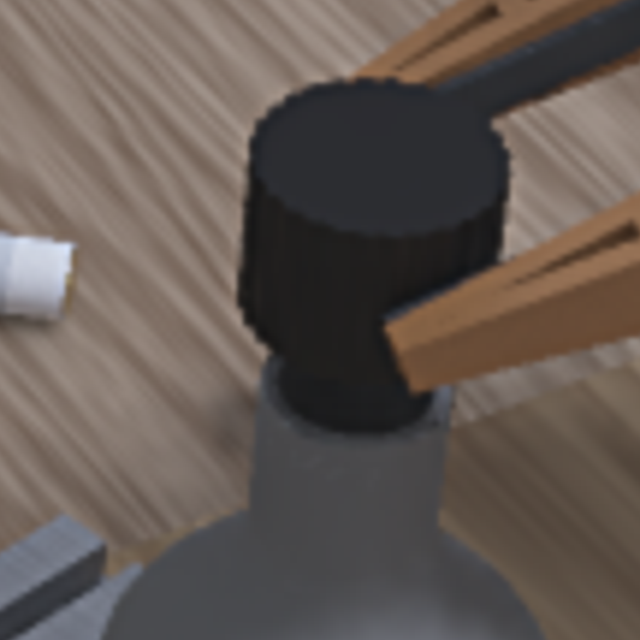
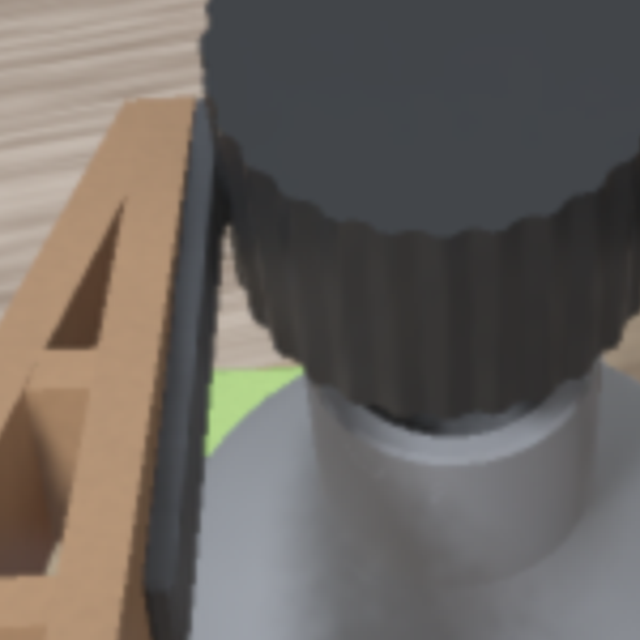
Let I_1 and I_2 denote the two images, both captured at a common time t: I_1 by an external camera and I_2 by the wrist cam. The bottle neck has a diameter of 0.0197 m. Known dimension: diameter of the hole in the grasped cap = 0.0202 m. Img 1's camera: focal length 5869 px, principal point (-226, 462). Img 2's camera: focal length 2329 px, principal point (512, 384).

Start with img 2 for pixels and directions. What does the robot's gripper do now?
It's lined up and straight, so push it straight on.
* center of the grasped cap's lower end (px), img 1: (365, 303)
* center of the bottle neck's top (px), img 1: (356, 384)
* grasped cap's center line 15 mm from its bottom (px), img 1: (377, 185)
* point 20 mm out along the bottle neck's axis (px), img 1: (372, 228)
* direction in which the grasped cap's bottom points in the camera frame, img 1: [-0.01, 0.76, 0.65]
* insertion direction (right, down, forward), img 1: [-0.01, 0.76, 0.65]
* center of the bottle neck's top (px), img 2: (452, 328)
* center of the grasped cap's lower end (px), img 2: (446, 235)
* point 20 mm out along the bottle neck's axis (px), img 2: (445, 142)
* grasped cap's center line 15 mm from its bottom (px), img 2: (440, 81)
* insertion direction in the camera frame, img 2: [0.00, 0.51, 0.86]
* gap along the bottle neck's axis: 11 mm
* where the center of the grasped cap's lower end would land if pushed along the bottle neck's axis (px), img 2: (449, 328)
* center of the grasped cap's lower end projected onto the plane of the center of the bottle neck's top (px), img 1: (356, 385)
